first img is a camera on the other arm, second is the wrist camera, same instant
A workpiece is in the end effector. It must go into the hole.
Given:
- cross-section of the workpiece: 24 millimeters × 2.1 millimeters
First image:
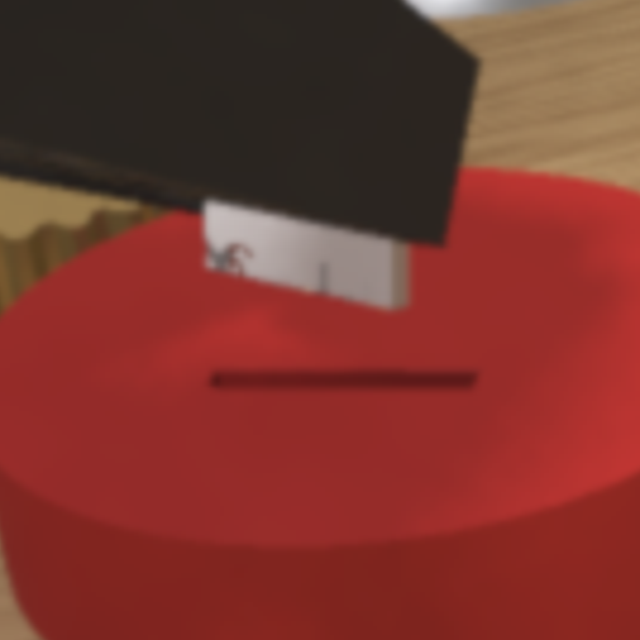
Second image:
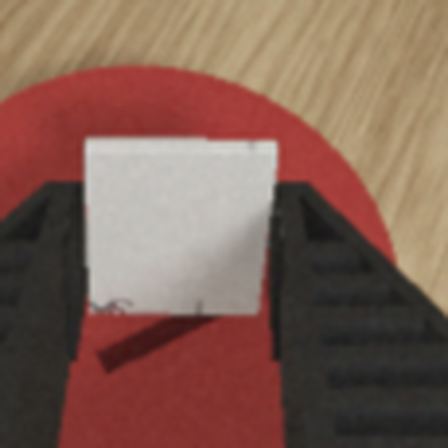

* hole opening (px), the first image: (342, 377)
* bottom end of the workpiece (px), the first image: (305, 287)
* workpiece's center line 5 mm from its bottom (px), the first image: (304, 232)
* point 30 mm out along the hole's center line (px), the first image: (296, 65)
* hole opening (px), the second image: (175, 325)
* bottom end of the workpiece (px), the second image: (173, 308)
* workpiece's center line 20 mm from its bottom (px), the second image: (178, 211)
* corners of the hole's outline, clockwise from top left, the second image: (94, 351), (240, 280), (253, 300), (107, 373)
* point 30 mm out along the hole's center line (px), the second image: (198, 228)
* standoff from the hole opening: 10 mm
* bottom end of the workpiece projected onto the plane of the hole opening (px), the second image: (167, 336)
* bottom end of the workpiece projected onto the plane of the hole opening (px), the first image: (320, 382)
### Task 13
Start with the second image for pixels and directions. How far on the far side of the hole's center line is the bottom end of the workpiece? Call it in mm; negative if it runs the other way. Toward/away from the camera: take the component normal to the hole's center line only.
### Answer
-2
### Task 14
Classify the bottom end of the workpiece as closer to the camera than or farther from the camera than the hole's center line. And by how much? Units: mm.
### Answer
2 mm closer
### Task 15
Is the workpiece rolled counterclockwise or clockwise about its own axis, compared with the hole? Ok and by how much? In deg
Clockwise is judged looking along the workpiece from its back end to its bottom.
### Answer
31° clockwise
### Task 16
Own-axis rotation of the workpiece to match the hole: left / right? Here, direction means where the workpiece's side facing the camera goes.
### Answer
right
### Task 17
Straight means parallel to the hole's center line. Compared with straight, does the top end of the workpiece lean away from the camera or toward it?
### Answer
away
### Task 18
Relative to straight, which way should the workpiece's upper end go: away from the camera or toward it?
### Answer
Its upper end should go toward the camera.
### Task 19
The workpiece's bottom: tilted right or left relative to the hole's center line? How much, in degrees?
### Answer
7° right
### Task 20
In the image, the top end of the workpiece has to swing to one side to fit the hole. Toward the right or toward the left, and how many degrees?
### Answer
Toward the right, 7°
